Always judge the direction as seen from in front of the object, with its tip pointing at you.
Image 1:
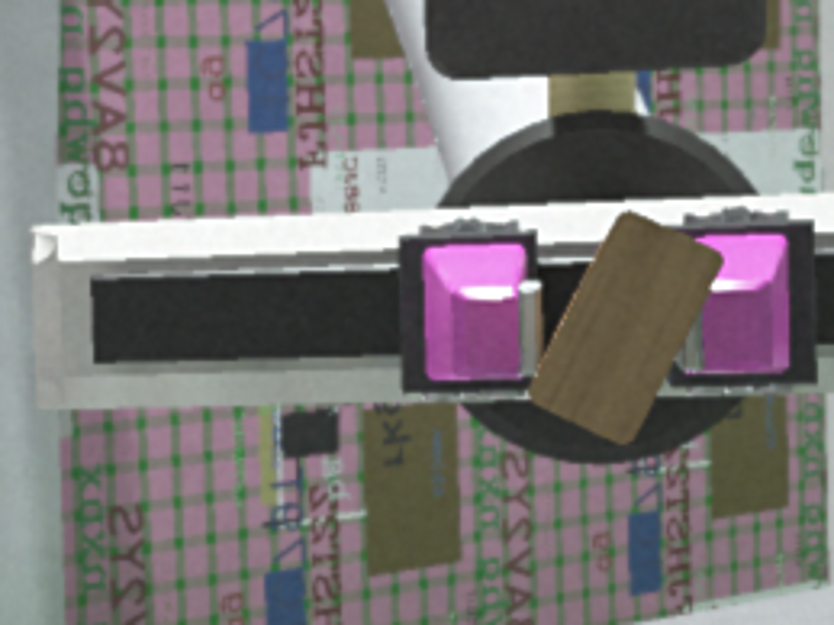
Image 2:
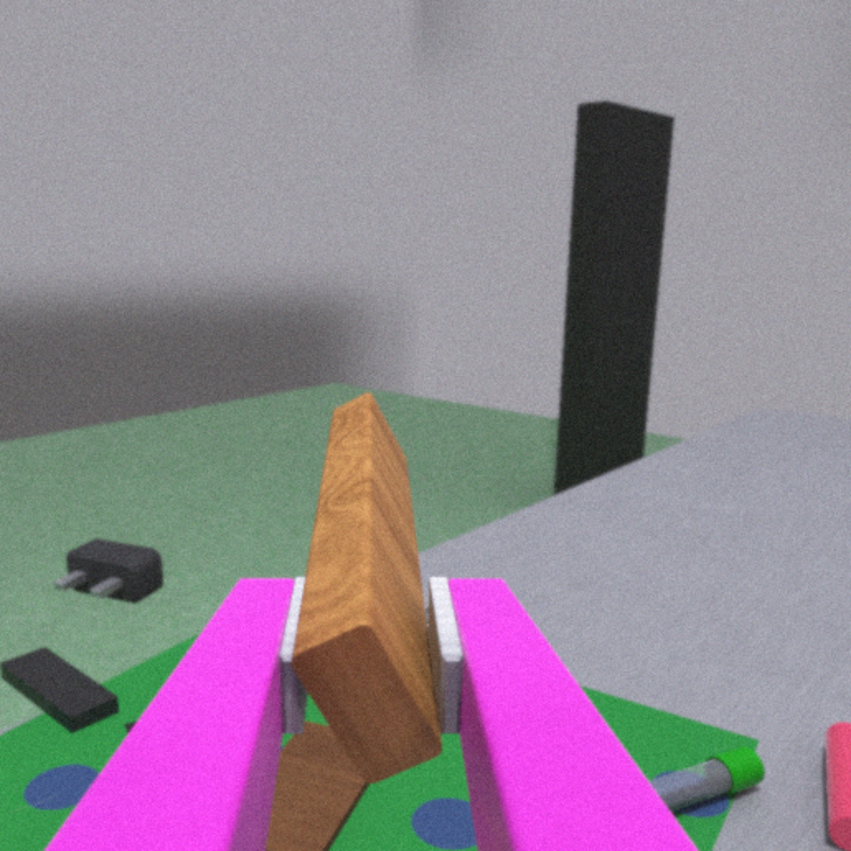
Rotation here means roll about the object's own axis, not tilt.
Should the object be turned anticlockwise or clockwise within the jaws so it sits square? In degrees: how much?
Anticlockwise, 28°

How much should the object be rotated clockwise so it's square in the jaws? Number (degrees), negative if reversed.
-28
